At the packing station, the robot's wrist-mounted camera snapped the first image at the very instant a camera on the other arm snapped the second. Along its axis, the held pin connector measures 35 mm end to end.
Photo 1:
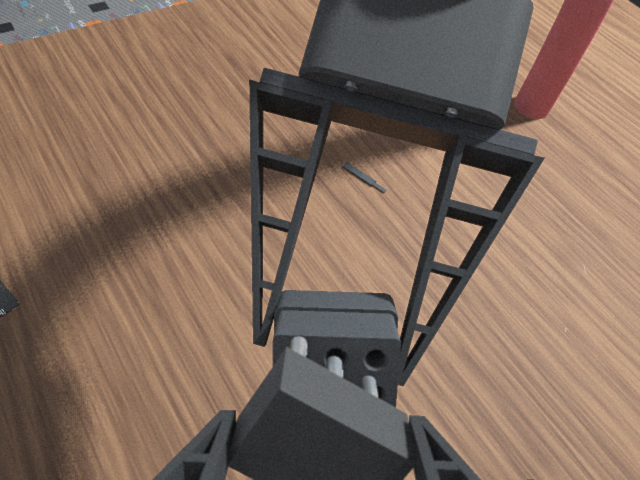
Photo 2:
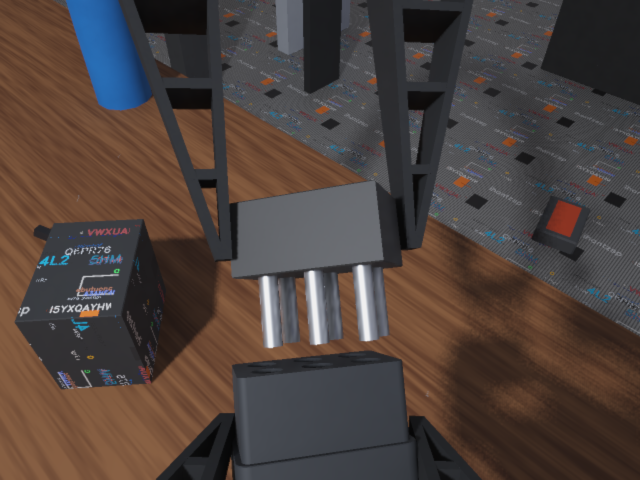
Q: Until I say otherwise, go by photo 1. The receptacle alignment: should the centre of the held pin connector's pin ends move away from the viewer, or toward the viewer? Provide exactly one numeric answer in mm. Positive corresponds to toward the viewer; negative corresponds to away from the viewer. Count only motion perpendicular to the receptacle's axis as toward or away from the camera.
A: -2.2
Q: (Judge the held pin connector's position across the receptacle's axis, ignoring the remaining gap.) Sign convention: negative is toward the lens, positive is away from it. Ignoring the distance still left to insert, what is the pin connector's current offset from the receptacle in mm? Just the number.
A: -2.2
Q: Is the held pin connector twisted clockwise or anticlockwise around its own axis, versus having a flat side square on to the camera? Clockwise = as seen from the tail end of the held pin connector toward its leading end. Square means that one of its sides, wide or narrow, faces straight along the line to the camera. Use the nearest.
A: clockwise
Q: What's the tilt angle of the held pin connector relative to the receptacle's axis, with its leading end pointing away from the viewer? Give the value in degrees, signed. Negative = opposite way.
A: -2
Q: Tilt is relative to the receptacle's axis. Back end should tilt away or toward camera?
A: toward
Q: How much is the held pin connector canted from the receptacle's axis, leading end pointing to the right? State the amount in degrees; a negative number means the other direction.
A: 0
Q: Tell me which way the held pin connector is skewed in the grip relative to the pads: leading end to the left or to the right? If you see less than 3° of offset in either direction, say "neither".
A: neither
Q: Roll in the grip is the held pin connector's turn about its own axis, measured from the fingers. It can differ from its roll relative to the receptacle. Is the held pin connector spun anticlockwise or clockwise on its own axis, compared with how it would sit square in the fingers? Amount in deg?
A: clockwise, 31°
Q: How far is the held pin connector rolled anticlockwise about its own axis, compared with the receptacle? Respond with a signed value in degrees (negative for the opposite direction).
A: -31
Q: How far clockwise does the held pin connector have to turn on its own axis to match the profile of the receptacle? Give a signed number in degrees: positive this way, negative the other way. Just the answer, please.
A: -31
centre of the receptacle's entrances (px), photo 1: (335, 376)
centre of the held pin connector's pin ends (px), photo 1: (322, 378)
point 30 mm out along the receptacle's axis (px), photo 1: (336, 439)
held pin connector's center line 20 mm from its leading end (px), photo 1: (322, 422)
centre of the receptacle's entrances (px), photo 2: (312, 362)
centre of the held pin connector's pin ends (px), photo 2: (327, 341)
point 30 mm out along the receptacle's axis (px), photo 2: (303, 242)
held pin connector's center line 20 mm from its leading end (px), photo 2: (320, 260)
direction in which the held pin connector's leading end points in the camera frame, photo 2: [0.09, 0.99, -0.13]
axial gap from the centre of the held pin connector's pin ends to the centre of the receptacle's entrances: 5.0 mm
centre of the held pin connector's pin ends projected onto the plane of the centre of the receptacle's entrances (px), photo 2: (329, 361)
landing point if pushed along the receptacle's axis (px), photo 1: (322, 369)
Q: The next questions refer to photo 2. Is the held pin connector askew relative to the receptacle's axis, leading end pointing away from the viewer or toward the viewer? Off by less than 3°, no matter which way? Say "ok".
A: ok
